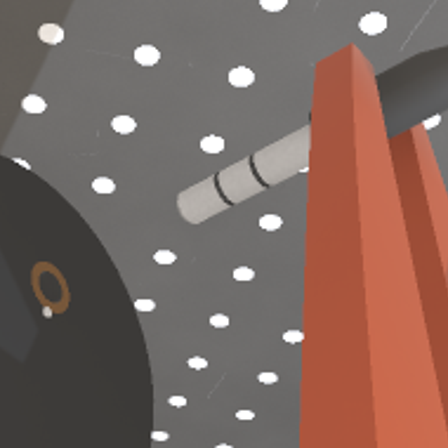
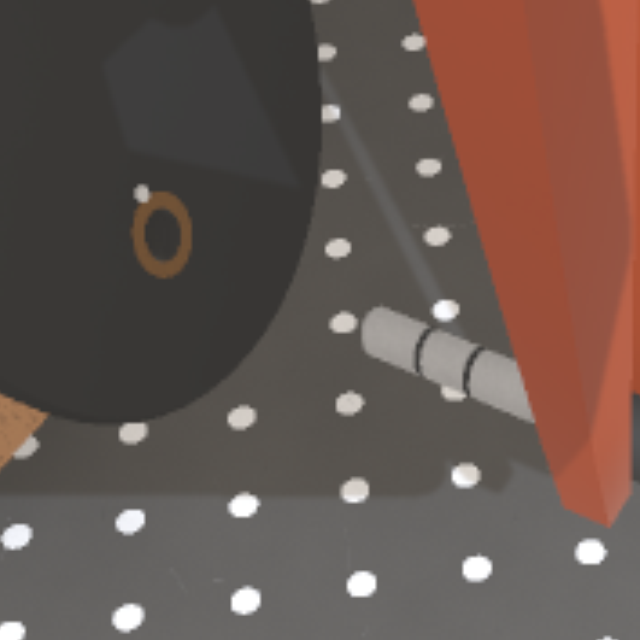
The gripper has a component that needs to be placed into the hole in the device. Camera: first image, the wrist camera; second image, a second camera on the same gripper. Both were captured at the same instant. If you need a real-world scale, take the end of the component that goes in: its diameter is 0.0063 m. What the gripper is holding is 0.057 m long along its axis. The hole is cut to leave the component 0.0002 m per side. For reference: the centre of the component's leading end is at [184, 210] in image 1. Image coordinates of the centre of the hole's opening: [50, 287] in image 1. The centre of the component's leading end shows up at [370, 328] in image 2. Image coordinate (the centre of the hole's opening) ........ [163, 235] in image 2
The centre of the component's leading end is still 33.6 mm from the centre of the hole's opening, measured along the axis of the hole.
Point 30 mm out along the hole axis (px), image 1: [169, 227]
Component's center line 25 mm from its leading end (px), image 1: [300, 149]
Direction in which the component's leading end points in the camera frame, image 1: [-0.73, 0.44, 0.51]
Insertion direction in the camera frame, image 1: [-0.73, 0.43, 0.52]
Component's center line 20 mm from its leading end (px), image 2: [497, 381]
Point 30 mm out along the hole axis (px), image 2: [343, 307]
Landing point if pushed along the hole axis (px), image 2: [171, 248]
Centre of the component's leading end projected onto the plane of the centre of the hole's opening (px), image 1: [51, 277]
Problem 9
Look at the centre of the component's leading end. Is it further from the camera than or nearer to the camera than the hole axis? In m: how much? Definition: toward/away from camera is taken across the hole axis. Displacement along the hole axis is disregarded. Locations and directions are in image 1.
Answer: 0.0016 m further
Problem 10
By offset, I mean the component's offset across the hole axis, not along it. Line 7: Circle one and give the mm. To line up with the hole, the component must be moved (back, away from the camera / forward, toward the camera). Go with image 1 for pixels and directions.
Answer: Forward, toward the camera, 1.6 mm
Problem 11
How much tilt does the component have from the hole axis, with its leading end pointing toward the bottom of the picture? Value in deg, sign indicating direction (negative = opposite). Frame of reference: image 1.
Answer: 0
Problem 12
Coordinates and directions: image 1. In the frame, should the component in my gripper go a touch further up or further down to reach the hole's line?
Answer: down
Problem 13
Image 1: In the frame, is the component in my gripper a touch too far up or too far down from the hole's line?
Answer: up
